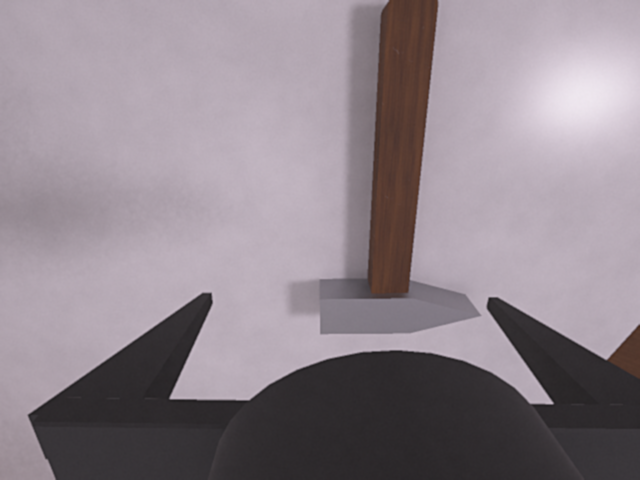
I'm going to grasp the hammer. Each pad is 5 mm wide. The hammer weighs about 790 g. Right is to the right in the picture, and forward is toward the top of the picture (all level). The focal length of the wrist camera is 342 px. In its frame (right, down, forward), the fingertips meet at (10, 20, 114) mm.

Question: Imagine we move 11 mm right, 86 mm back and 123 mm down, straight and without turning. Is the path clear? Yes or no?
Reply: No
